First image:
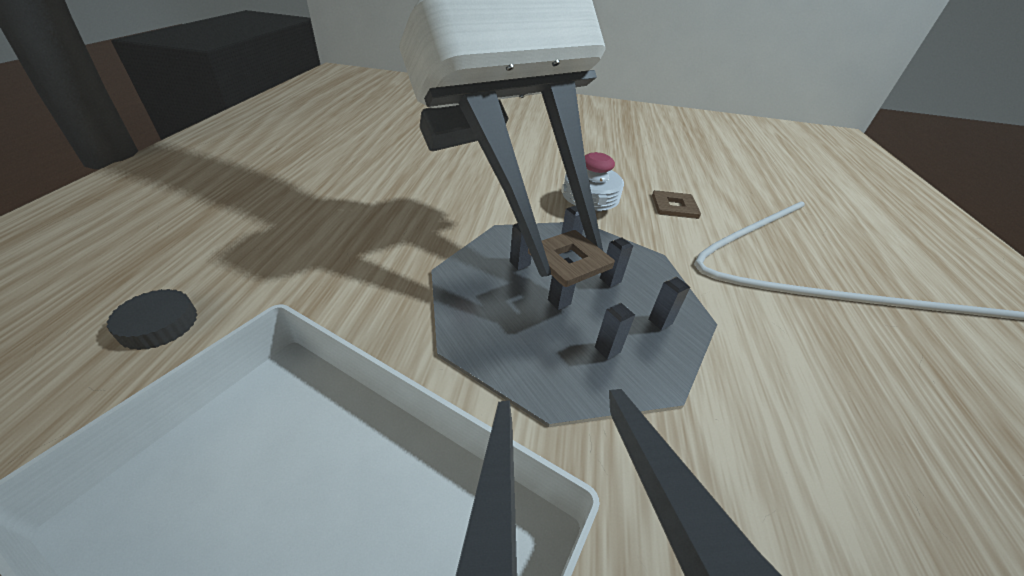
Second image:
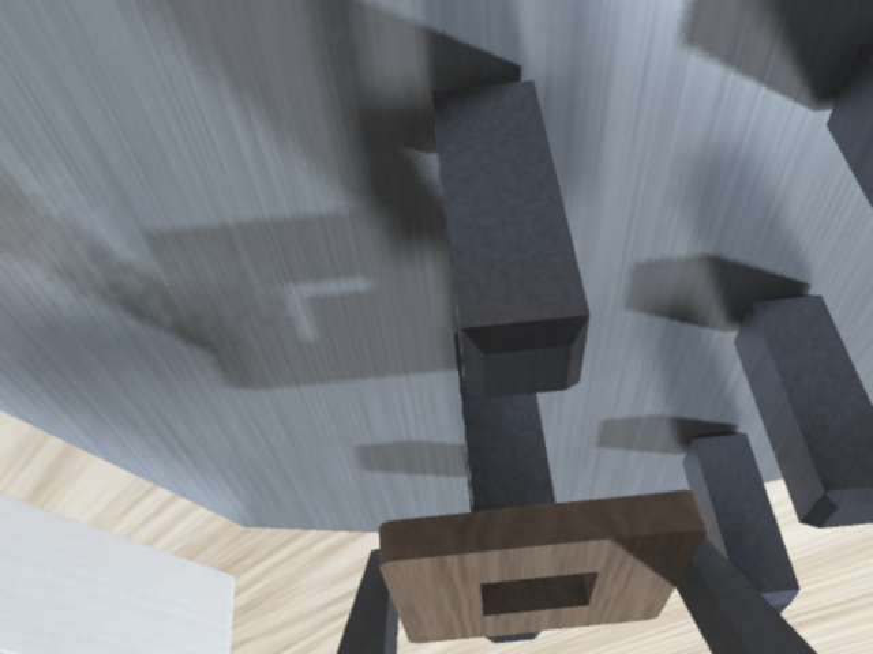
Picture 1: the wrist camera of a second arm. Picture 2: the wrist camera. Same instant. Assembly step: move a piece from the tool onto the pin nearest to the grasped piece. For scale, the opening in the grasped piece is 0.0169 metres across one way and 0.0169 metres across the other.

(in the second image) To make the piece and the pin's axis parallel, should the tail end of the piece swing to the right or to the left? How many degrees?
0°
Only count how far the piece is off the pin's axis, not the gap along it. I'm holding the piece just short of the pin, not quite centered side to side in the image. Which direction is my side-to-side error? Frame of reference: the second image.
Rightward.
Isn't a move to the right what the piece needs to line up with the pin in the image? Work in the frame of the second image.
No
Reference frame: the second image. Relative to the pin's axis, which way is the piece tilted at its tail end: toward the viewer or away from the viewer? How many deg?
0°
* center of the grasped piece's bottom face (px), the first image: [569, 259]
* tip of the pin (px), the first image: [567, 262]
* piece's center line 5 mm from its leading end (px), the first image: [570, 254]
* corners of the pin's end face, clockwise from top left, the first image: [558, 260], [568, 257], [576, 263], [566, 267]
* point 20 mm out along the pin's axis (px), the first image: [572, 238]
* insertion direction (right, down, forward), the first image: [-0.07, 0.74, 0.66]
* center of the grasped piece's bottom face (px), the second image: [532, 558]
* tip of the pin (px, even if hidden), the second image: [518, 550]
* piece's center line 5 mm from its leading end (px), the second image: [537, 591]
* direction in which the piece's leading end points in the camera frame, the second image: [-0.08, -0.81, 0.58]
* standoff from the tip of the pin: 0.0014 m
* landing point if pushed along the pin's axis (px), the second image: [530, 549]
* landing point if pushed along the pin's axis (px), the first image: [569, 261]
